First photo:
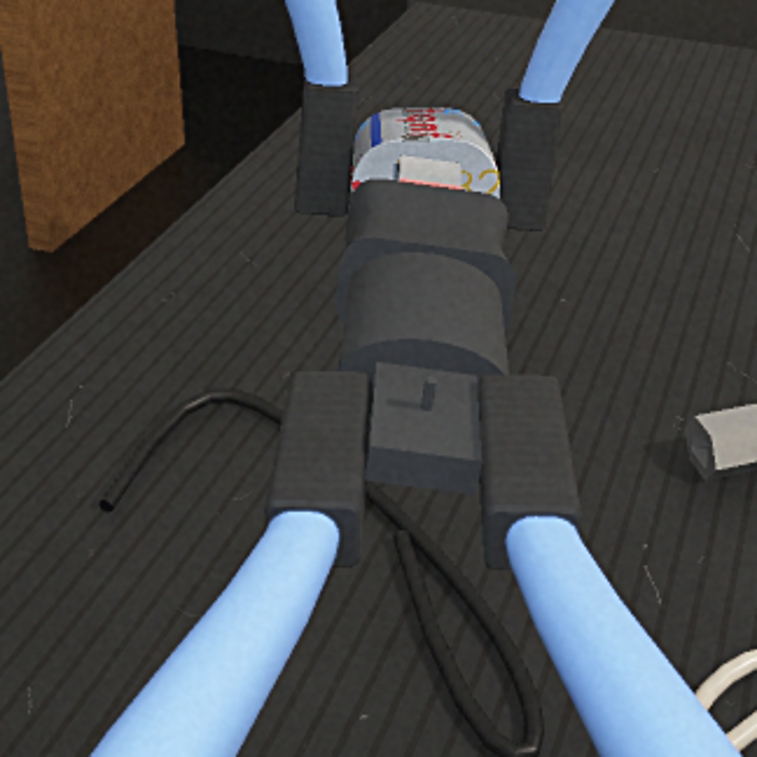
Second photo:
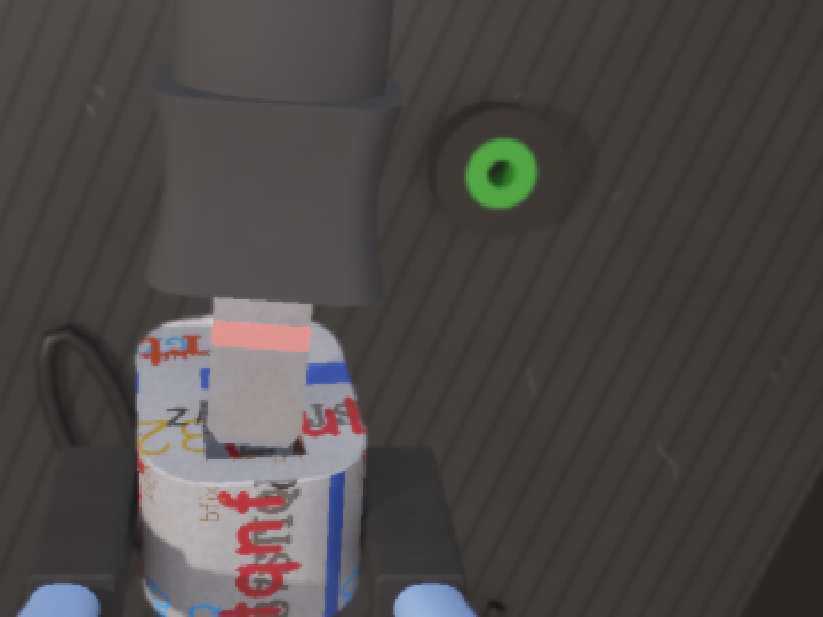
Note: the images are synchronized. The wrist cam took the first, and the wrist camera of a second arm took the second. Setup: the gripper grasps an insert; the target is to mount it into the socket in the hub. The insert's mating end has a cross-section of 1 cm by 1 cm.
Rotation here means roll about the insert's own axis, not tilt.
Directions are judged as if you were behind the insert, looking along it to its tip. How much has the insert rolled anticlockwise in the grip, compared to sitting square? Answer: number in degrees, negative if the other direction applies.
-7.7
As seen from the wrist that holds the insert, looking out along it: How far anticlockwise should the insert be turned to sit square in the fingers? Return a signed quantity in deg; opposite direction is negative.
7.7
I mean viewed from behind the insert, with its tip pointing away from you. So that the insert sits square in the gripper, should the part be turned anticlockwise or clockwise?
Anticlockwise
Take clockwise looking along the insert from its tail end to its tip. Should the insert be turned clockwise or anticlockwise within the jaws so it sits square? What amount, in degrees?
Anticlockwise, 7.7°
